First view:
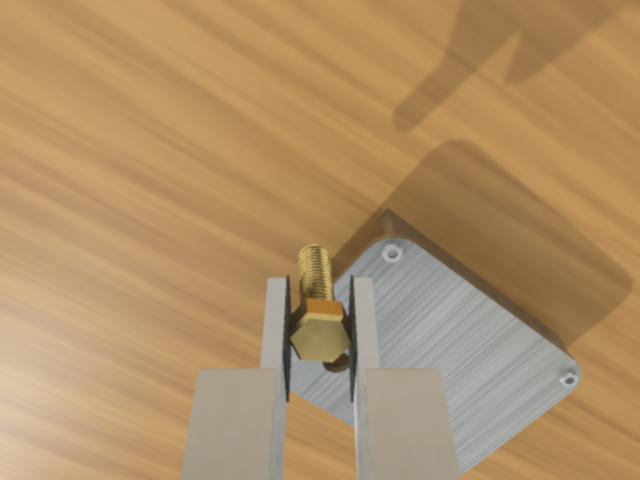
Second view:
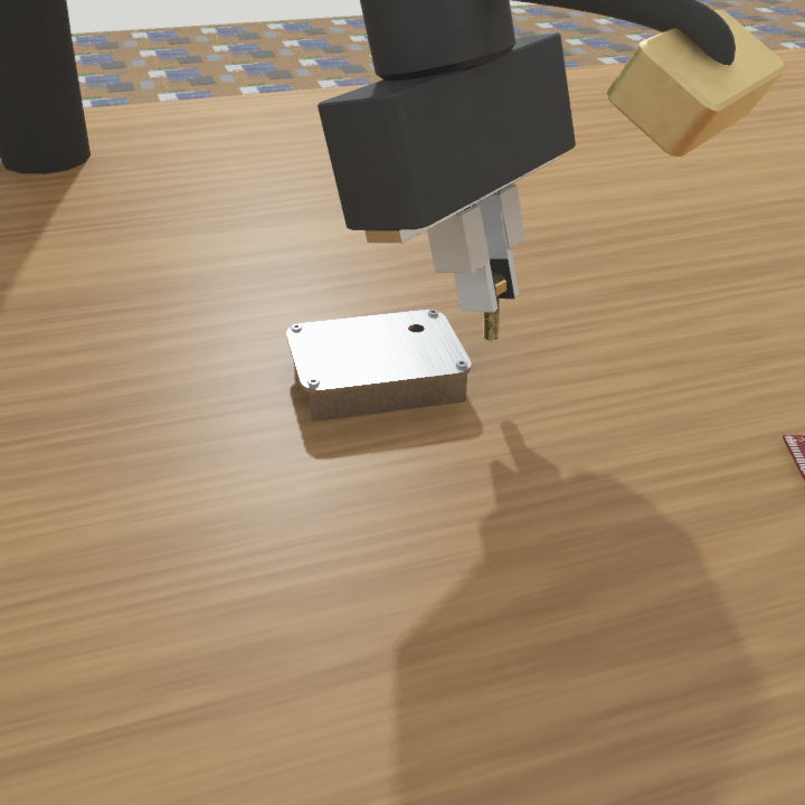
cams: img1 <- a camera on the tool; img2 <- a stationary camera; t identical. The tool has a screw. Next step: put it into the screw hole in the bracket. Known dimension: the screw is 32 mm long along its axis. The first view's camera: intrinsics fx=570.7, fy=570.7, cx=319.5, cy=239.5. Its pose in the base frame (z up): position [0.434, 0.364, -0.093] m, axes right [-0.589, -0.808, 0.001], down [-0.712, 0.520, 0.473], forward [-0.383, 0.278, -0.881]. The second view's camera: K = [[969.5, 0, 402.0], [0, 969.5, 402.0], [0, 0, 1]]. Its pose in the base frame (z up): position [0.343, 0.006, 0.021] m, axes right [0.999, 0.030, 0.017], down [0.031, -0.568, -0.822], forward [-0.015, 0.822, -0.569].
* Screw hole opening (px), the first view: [336, 362]
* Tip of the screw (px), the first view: [314, 256]
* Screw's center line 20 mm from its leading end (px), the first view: [317, 304]
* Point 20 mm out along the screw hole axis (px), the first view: [338, 411]
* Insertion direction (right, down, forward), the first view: [0.00, -0.47, 0.88]
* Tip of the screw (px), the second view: [490, 337]
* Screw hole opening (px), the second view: [416, 328]
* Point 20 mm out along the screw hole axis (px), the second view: [417, 292]
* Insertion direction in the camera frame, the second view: [-0.02, 0.82, 0.57]
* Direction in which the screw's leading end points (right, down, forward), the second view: [0.05, 0.81, 0.58]
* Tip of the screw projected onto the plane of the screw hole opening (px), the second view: [489, 349]
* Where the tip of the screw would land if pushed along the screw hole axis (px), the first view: [314, 243]
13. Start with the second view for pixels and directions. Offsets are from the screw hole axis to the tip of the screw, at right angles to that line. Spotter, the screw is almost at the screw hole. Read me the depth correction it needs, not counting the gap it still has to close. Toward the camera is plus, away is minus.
-16.9 mm
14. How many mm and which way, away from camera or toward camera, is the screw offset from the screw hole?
16.9 mm toward the camera.
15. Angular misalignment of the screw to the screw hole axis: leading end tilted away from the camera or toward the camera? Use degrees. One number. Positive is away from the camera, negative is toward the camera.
1
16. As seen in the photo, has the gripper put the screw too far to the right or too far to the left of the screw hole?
It has put it too far to the right.
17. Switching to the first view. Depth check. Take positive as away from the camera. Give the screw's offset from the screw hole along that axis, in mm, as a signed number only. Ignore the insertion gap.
-39.9
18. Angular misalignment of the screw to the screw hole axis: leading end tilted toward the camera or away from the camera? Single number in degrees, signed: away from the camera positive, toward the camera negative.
-2
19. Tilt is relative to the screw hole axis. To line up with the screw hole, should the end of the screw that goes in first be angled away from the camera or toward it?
away
